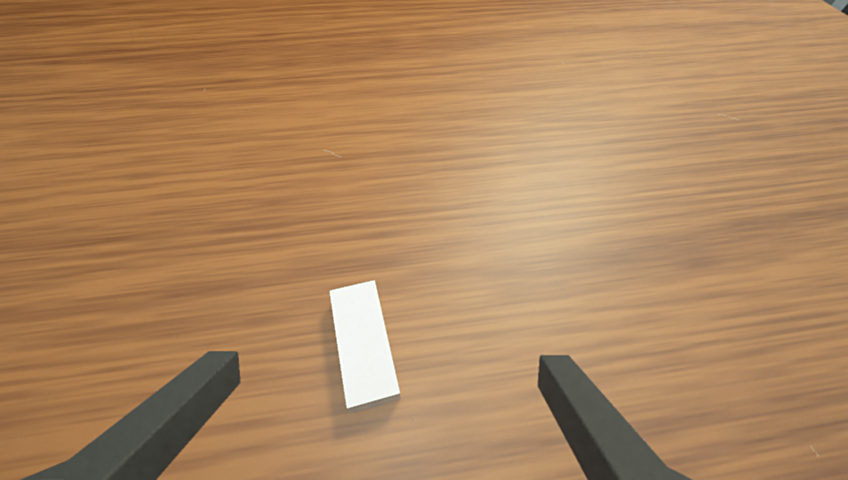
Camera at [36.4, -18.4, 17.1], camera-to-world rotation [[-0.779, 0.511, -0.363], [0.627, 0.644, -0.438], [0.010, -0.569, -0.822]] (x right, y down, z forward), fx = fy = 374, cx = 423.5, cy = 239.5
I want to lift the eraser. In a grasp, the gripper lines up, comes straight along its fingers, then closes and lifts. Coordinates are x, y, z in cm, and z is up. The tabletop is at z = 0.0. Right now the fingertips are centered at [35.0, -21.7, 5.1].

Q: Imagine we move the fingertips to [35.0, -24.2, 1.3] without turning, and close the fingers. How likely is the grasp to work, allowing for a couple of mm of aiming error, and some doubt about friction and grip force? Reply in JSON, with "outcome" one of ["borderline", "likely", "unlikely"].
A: {"outcome": "likely"}
